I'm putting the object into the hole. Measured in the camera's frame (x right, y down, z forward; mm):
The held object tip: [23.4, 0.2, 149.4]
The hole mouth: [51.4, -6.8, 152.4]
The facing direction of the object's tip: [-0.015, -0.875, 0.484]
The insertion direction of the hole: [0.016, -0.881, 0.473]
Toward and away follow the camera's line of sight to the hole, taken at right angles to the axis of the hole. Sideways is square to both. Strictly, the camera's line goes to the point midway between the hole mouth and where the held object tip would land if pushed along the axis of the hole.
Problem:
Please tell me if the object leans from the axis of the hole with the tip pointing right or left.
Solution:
left
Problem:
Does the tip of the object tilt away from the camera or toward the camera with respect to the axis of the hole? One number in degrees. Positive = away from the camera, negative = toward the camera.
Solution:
0
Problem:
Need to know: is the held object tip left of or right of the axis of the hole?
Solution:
left
